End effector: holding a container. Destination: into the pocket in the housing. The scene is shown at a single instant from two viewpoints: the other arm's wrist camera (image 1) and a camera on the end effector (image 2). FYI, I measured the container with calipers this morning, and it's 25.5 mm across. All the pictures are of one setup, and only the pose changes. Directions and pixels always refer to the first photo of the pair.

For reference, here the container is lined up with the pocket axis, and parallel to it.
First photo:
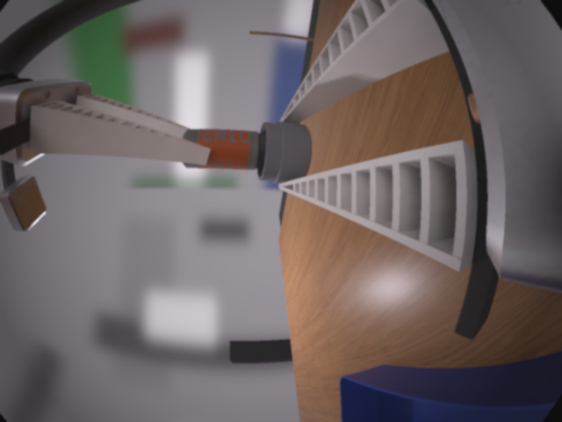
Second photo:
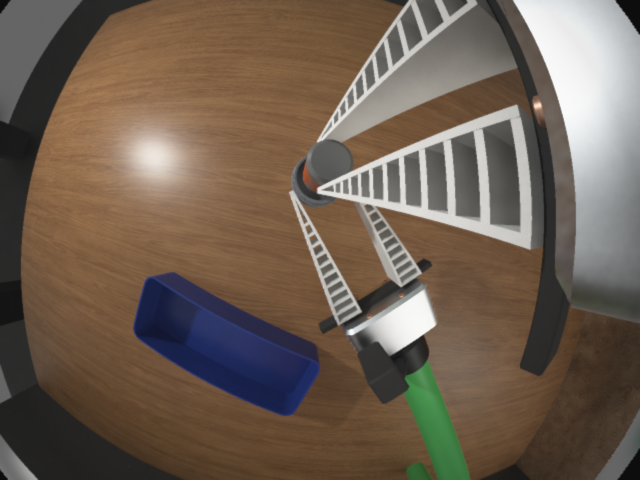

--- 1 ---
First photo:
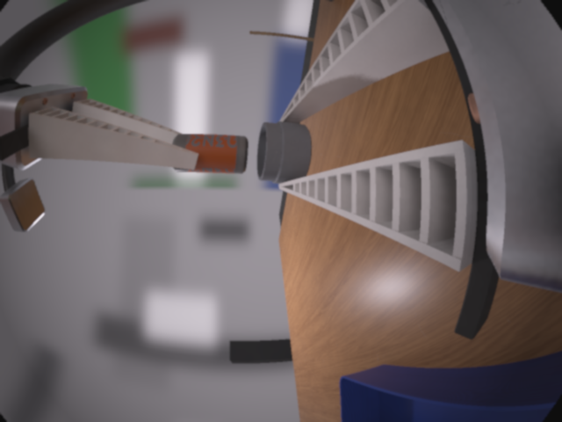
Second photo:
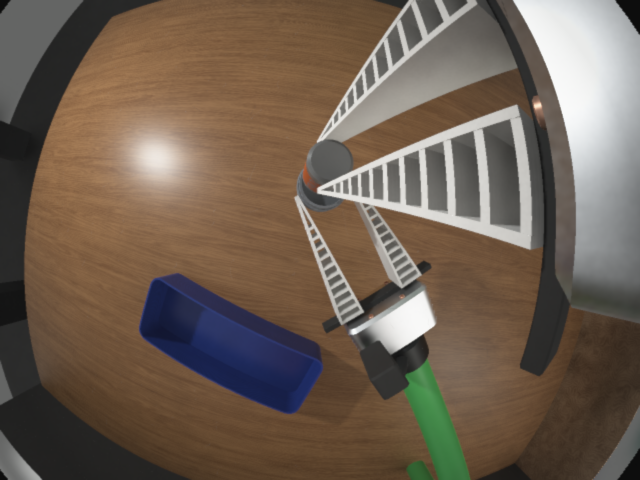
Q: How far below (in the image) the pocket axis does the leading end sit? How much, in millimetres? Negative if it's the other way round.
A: 3.3
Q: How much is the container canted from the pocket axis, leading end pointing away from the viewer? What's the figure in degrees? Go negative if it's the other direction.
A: 0

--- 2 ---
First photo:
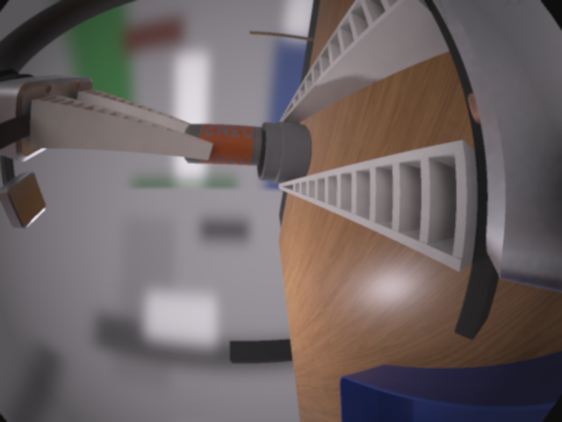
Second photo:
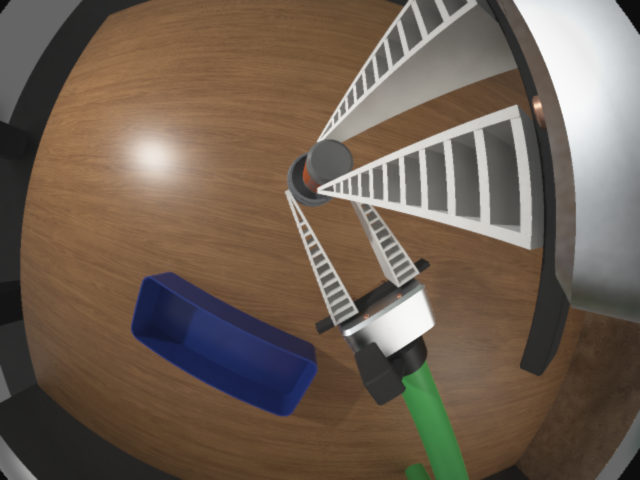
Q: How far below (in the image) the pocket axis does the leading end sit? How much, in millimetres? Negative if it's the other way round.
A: -3.0
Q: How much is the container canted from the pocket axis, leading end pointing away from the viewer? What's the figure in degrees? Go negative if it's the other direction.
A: 0

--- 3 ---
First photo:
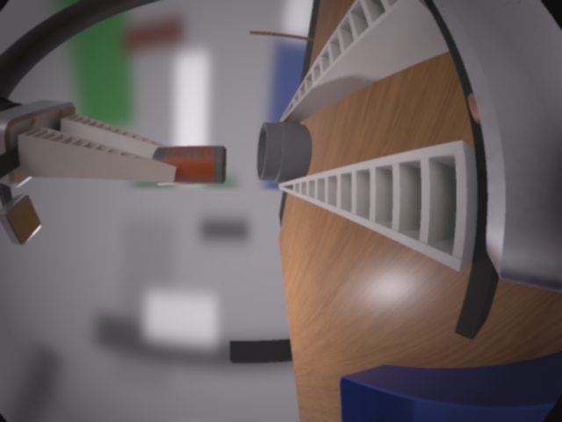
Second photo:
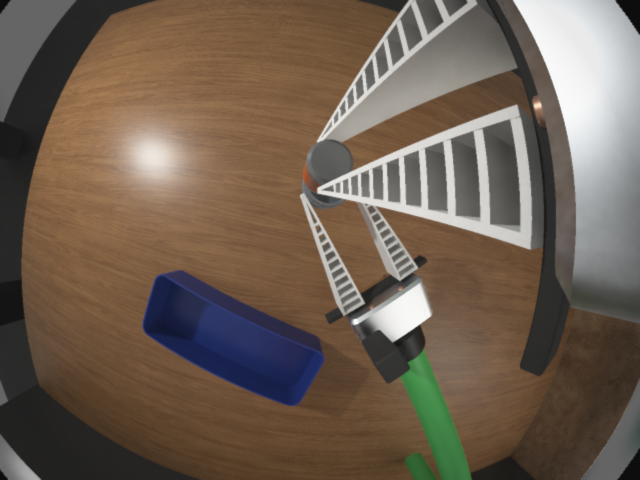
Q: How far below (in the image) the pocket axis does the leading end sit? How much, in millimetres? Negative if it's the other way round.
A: 10.2
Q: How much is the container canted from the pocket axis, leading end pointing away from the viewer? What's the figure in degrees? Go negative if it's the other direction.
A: -1
